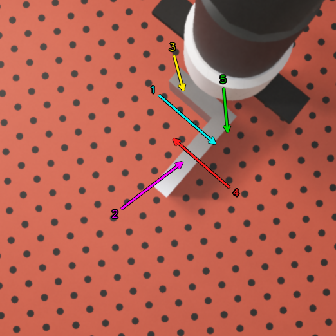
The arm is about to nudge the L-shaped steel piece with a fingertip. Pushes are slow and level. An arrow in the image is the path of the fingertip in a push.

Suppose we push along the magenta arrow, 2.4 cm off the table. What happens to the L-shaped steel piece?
It slides, and turns counterclockwise by about 10° (seen from above).
